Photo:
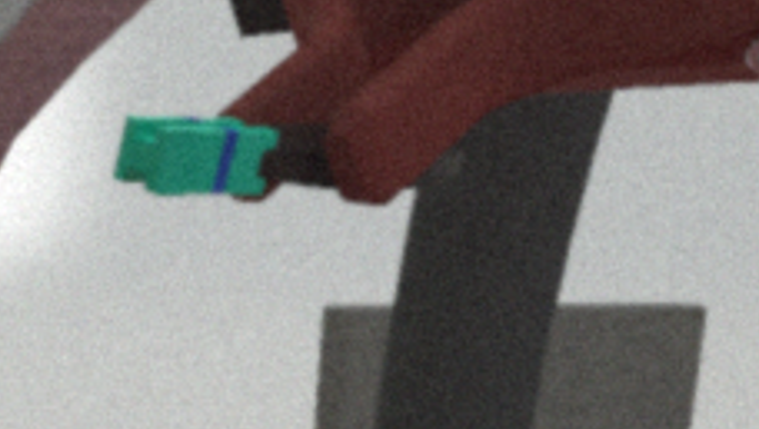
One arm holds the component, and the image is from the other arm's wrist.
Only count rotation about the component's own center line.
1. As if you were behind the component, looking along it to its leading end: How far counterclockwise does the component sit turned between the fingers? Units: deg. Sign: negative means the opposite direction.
14
